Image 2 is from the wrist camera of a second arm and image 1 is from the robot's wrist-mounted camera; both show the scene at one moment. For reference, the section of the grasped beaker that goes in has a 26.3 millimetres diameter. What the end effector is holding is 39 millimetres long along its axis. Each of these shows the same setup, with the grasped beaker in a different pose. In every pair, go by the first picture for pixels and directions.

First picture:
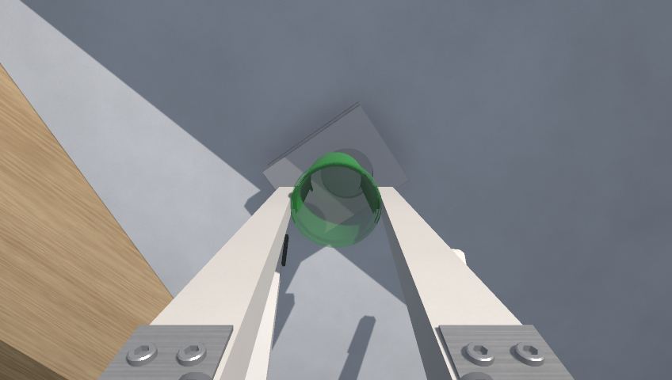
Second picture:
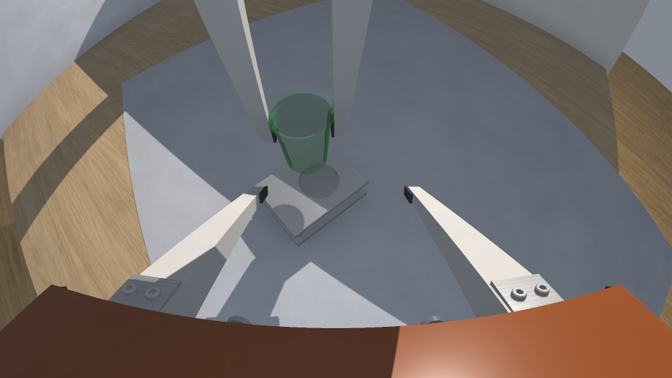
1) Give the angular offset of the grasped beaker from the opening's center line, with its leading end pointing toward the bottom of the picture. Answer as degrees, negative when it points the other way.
0
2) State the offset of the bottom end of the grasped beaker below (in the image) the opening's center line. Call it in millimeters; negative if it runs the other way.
-3.9
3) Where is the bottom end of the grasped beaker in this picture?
(335, 178)
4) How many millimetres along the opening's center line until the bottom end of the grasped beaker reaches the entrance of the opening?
23.0 mm

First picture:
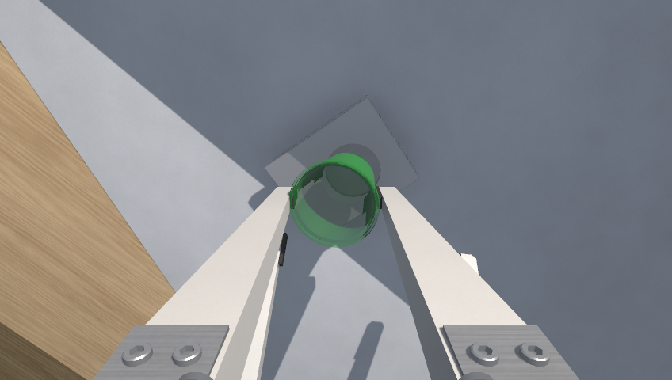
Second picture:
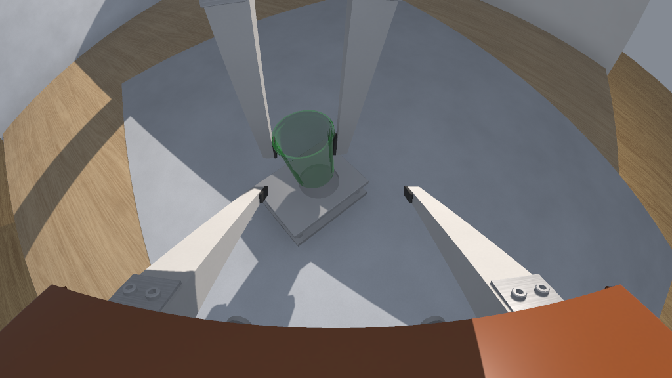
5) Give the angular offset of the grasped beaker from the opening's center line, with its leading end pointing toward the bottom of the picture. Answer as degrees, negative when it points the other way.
0
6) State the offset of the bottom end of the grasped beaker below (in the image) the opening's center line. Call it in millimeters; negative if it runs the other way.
0.8
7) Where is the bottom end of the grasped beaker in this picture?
(347, 179)
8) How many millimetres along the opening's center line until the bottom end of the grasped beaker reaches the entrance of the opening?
13.0 mm

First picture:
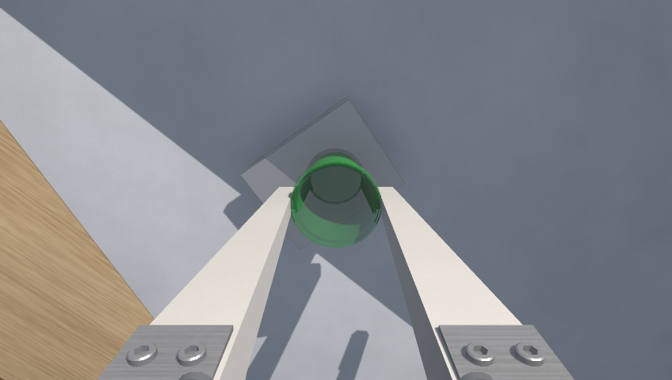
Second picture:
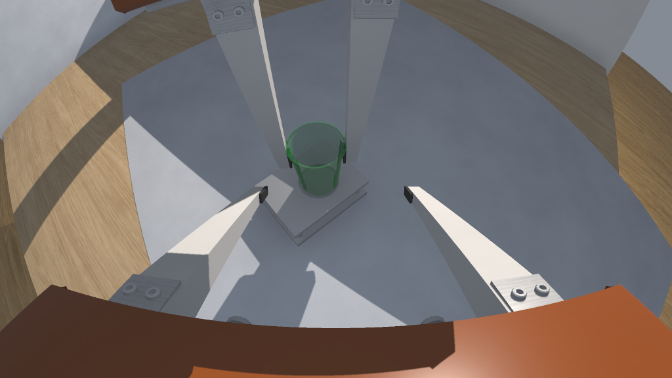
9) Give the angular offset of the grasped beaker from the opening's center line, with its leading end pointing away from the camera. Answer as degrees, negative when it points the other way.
0
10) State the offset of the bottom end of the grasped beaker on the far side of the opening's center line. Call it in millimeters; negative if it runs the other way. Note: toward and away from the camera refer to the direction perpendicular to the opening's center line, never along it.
0.3
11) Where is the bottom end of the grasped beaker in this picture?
(335, 178)
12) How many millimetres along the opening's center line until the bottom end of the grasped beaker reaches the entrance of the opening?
2.1 mm

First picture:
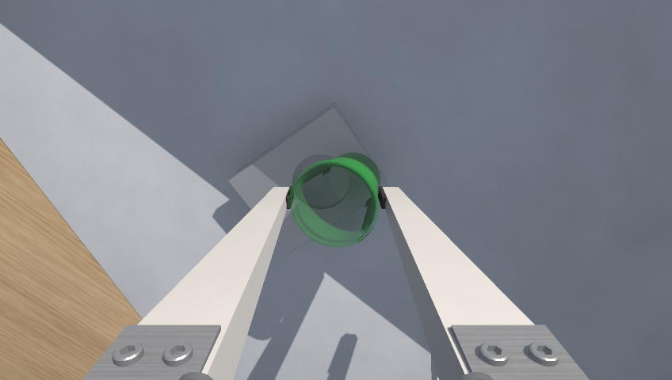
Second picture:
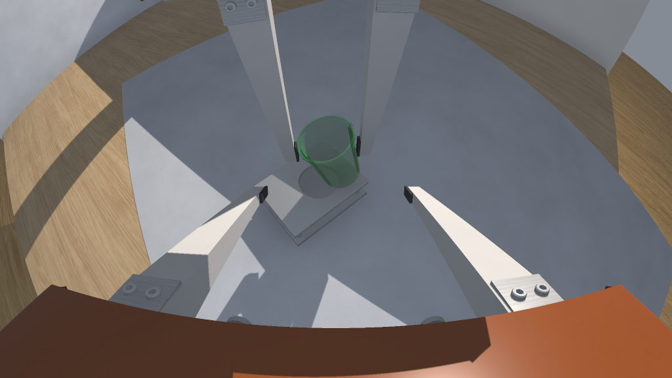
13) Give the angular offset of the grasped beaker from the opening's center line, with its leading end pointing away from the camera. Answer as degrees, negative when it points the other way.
0
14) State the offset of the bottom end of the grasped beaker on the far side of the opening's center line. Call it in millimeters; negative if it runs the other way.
-2.9
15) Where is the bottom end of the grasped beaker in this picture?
(353, 178)
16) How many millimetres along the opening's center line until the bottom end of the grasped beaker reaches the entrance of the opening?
4.3 mm

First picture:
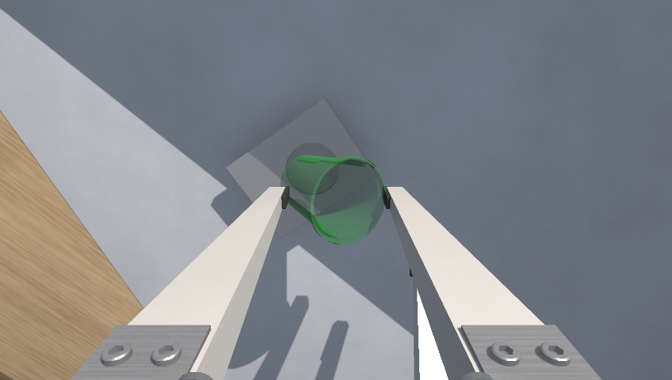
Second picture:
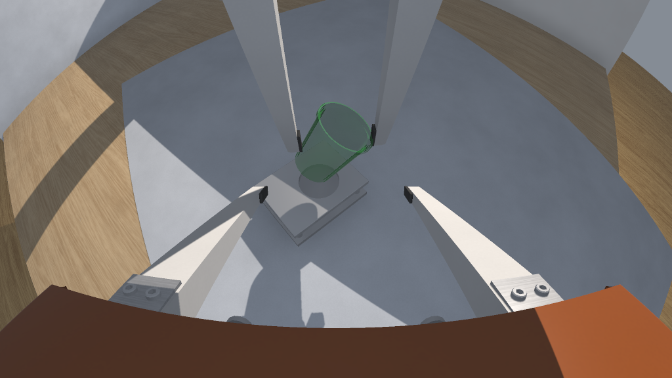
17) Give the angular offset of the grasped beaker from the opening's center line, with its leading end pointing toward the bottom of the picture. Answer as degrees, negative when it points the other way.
1
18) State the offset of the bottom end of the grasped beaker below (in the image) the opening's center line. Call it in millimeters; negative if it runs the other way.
1.7
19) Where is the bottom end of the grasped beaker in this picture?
(305, 182)
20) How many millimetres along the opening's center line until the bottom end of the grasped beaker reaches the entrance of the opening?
21.8 mm

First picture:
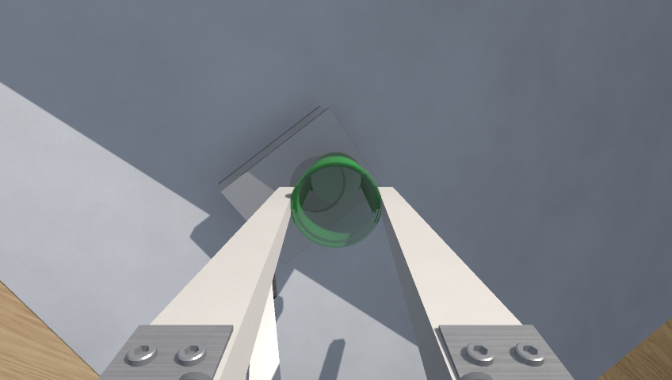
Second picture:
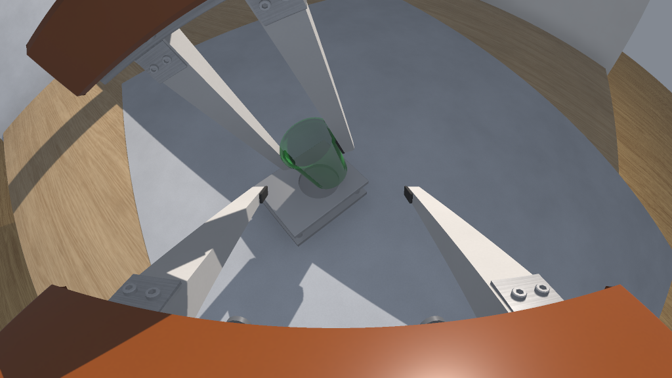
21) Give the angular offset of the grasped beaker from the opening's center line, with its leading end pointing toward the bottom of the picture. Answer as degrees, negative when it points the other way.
-3
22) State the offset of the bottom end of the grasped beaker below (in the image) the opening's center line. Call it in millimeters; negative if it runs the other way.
-3.5
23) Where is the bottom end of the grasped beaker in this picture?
(335, 178)
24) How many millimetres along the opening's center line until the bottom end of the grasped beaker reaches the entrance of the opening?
4.5 mm
